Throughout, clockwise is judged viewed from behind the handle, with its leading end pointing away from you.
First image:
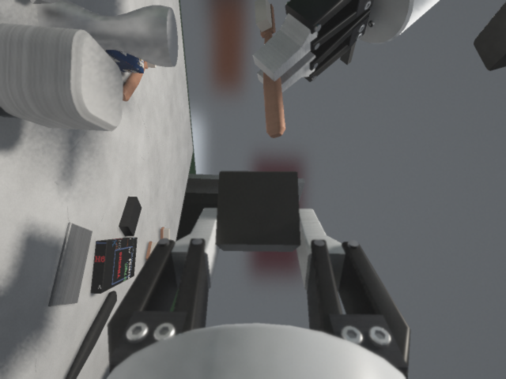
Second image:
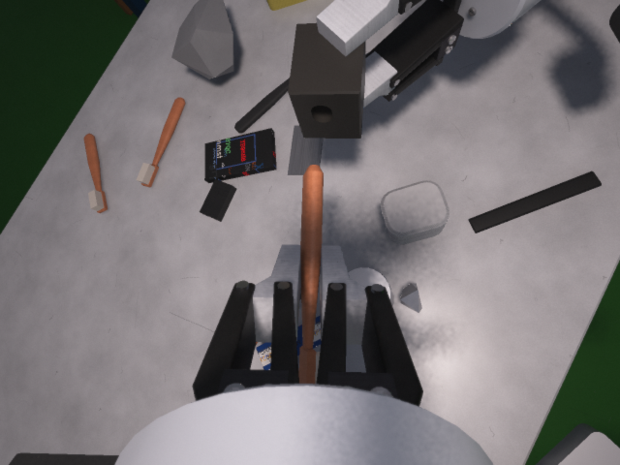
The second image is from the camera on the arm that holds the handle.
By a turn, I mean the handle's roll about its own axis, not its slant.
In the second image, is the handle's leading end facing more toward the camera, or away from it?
away
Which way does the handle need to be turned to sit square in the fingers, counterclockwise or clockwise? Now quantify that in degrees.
19.2° counterclockwise
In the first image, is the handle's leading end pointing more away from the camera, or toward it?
toward
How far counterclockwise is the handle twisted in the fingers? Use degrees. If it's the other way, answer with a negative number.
-19.2
